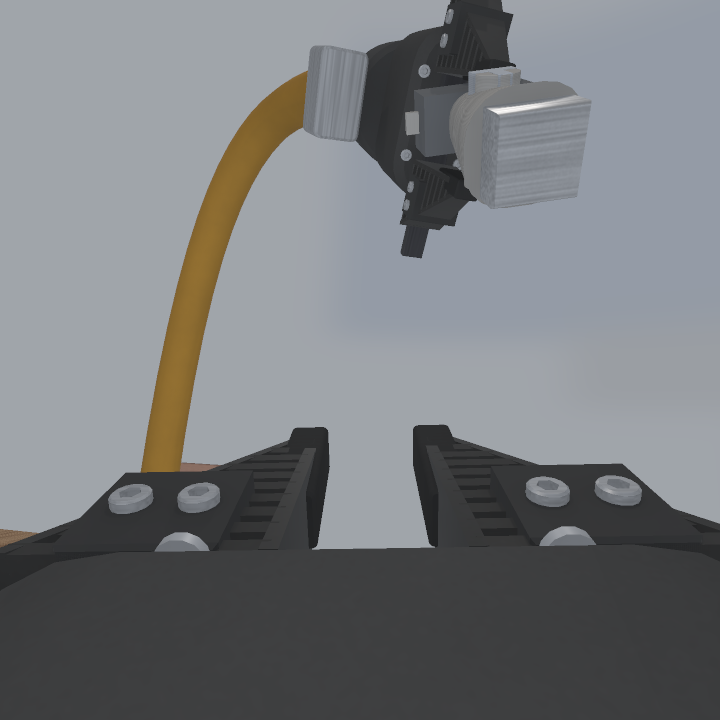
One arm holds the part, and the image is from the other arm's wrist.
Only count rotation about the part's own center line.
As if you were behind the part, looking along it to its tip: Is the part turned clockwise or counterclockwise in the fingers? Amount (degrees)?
17° clockwise
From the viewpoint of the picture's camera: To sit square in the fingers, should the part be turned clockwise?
yes
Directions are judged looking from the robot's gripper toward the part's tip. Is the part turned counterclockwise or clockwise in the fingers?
clockwise
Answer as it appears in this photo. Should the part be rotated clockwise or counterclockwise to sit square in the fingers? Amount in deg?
17° clockwise
